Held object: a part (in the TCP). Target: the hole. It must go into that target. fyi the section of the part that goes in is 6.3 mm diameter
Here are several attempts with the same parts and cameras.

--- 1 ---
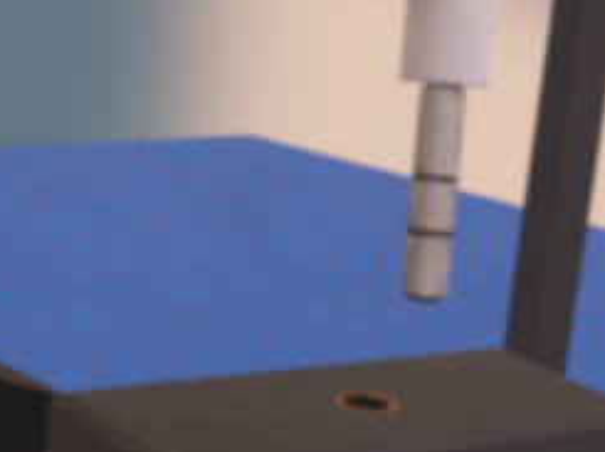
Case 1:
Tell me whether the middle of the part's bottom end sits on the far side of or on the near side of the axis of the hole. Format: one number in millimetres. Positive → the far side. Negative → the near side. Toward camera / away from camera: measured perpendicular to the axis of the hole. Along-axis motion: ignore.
1.3
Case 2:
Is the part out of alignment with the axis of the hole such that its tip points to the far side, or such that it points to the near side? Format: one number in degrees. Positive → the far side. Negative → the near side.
-8
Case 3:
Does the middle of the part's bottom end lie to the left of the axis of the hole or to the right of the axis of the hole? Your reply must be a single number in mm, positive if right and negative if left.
6.1

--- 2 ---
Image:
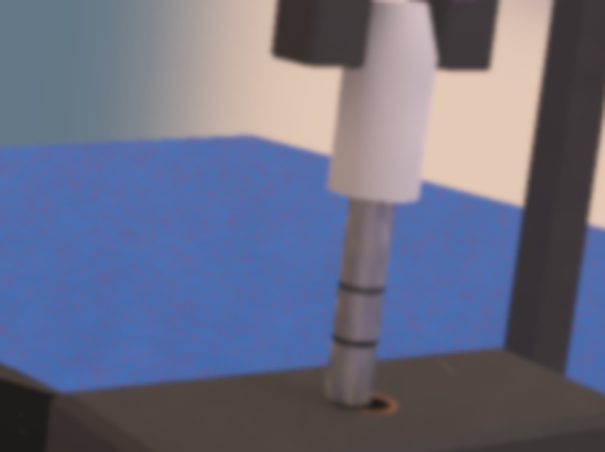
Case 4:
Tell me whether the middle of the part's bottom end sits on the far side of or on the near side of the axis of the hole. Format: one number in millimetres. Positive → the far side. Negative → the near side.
-2.0
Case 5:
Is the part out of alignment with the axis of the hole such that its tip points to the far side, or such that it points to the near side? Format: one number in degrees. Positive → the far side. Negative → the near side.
0
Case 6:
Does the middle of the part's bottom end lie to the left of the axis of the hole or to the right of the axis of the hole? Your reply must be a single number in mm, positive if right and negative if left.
-2.6

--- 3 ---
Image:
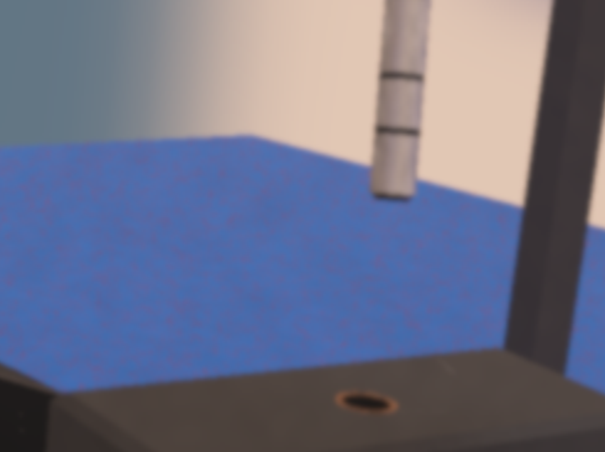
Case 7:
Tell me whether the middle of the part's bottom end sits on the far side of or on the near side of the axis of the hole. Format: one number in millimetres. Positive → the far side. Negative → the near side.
2.5
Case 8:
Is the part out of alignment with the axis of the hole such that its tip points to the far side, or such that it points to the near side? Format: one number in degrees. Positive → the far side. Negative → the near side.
-11
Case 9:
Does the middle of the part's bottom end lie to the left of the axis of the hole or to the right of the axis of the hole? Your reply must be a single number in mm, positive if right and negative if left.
0.0

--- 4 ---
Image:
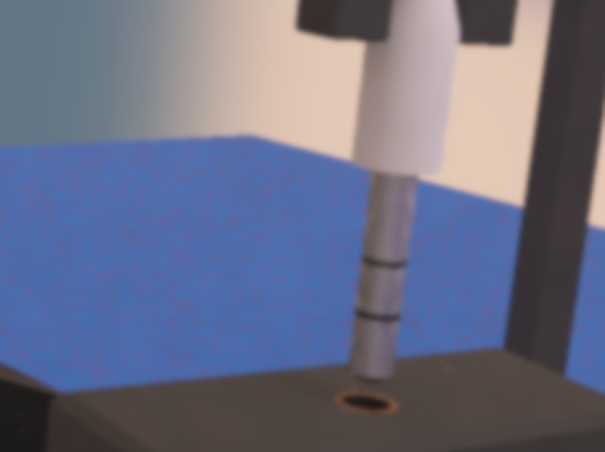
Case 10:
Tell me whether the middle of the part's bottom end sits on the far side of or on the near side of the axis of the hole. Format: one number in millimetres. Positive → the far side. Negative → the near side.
0.0
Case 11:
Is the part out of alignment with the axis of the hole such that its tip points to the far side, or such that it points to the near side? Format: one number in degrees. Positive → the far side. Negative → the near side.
0
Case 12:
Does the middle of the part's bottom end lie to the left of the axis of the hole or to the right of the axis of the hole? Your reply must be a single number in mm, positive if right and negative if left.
0.0

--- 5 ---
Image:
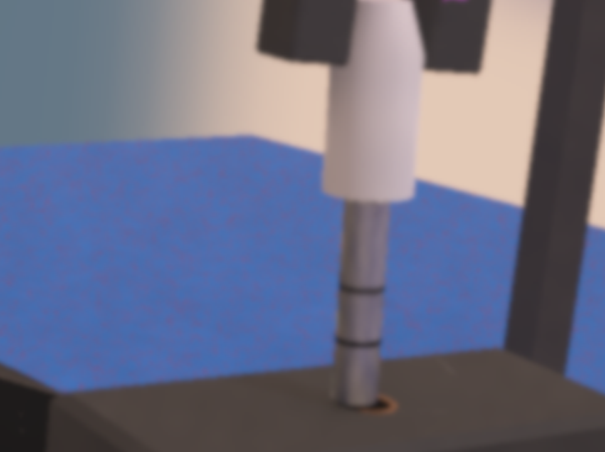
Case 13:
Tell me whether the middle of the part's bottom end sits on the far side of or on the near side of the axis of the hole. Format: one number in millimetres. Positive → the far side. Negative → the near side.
-2.2
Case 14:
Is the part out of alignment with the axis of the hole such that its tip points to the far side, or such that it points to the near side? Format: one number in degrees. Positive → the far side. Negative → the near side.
1
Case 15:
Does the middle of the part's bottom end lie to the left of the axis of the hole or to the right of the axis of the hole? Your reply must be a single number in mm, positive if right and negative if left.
-1.7

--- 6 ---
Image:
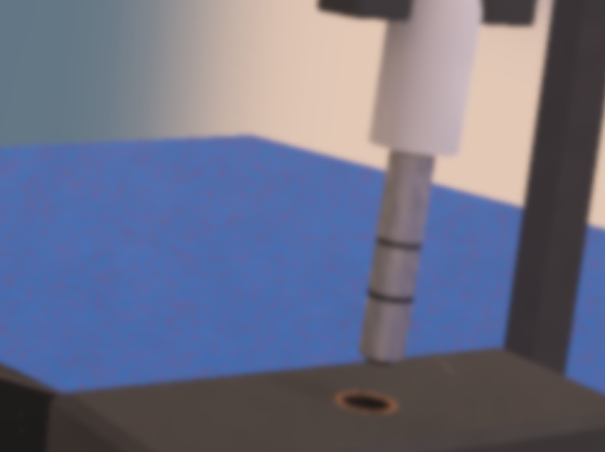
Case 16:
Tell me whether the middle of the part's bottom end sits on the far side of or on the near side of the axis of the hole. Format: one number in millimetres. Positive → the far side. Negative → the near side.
-1.5
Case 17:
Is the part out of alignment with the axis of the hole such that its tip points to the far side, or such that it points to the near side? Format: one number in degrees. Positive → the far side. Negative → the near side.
-1
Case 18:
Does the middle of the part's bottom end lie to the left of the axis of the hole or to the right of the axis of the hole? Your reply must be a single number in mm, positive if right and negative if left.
1.2

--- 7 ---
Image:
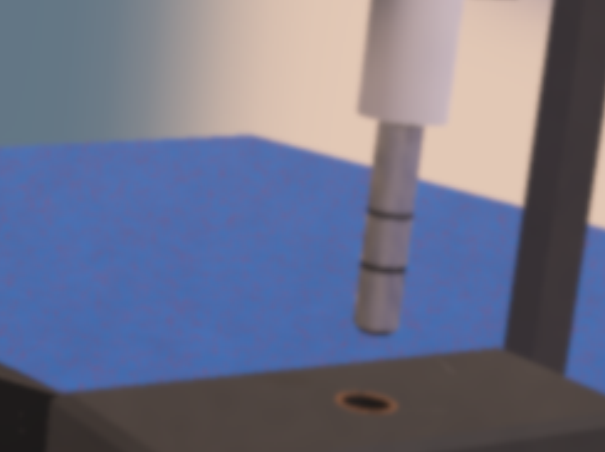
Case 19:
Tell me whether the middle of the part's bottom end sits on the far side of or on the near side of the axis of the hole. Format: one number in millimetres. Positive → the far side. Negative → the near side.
0.0
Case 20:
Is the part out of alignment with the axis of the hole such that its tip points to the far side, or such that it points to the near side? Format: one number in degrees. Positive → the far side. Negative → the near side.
0
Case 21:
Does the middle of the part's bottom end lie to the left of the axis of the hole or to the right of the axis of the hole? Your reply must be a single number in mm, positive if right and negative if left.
0.0

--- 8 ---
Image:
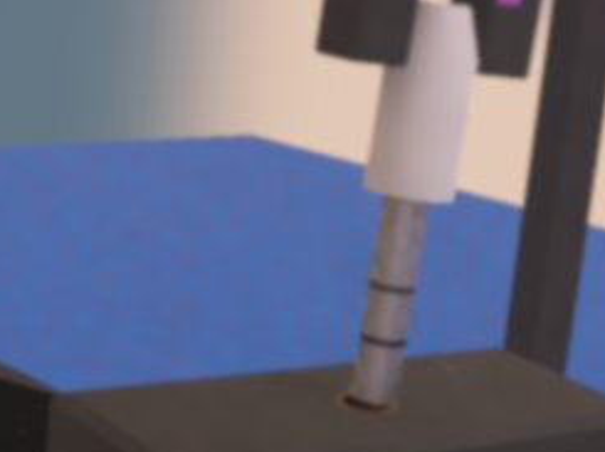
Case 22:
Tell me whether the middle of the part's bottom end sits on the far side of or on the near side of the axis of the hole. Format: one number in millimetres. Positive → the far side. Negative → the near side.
-0.9
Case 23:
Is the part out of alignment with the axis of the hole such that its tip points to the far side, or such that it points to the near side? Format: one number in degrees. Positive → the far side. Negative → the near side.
-2
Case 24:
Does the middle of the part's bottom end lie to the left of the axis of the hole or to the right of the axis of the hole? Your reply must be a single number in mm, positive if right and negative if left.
0.8
